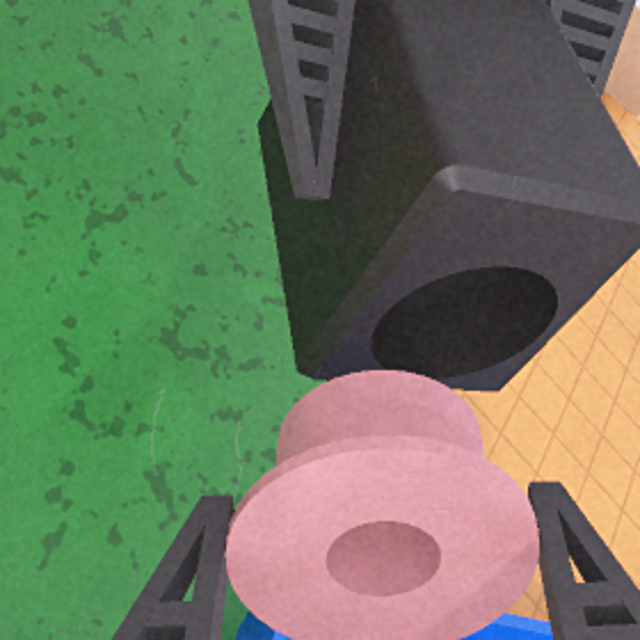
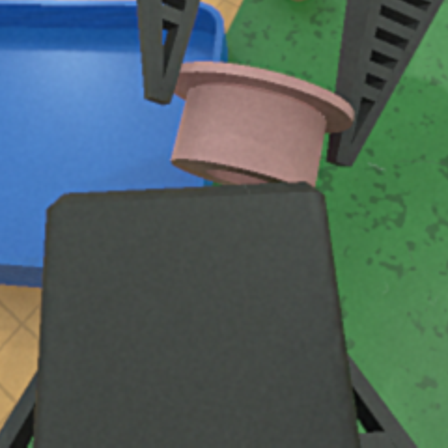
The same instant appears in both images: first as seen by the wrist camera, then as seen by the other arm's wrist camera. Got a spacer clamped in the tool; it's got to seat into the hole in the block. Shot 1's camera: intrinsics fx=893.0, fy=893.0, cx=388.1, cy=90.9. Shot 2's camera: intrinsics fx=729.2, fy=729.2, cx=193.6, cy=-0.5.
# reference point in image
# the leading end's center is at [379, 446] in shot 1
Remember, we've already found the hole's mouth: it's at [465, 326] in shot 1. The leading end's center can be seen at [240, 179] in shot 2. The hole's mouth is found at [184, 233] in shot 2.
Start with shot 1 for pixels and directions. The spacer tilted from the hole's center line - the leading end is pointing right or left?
right
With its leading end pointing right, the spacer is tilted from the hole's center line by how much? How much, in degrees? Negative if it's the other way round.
7
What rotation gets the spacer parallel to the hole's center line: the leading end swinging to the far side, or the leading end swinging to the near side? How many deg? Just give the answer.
near side, 18°
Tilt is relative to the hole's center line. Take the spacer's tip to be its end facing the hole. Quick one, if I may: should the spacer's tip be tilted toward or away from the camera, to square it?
Toward
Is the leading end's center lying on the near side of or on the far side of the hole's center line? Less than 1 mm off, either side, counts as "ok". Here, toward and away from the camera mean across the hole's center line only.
far side
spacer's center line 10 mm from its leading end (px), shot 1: [381, 505]
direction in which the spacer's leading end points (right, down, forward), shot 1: [-0.04, -0.45, 0.89]
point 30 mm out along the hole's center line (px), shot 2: [178, 82]
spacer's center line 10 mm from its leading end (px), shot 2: [250, 132]
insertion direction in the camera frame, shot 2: [0.05, 0.86, -0.52]
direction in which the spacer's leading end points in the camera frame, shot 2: [-0.24, 0.91, -0.35]
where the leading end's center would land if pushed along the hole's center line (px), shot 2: [246, 246]
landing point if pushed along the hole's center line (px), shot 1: [362, 366]
